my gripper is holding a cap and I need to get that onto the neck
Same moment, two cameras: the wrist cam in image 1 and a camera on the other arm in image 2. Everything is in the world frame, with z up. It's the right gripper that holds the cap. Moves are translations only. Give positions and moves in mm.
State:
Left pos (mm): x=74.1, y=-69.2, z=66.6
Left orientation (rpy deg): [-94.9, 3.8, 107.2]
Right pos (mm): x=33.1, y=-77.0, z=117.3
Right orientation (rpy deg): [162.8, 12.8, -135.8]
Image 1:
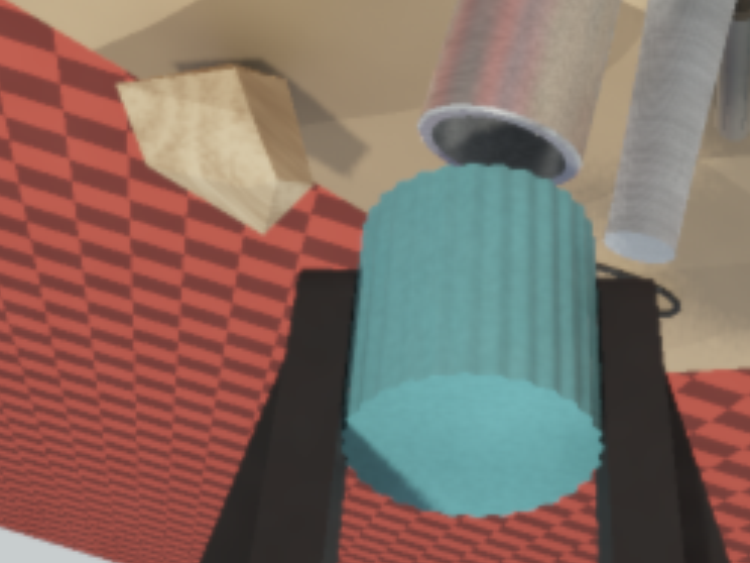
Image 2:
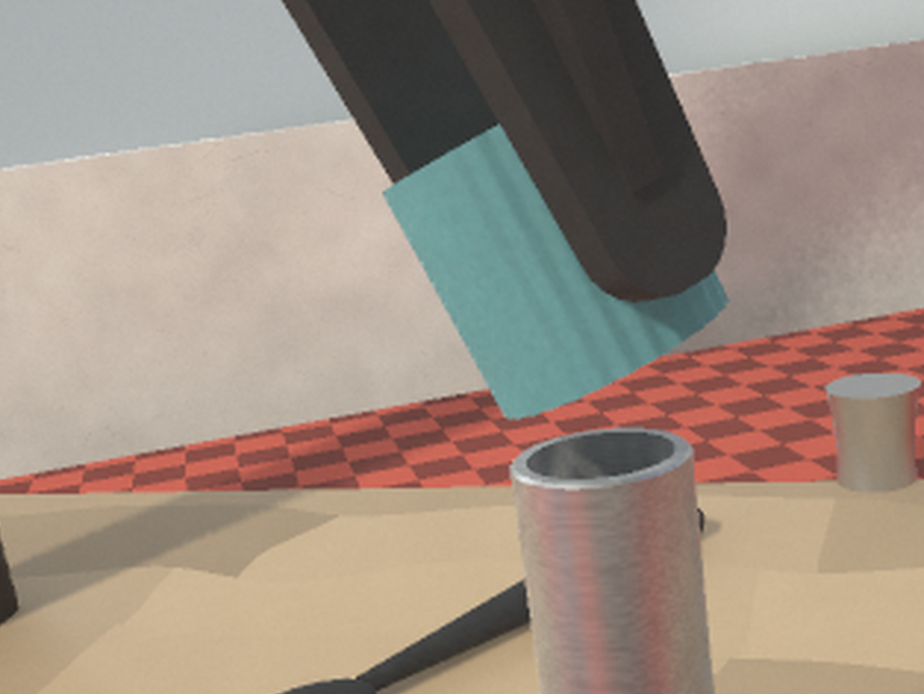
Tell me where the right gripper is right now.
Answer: x=33.1, y=-77.0, z=117.3
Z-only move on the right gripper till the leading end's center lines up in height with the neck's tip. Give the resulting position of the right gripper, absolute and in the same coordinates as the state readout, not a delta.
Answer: x=33.1, y=-77.0, z=109.3
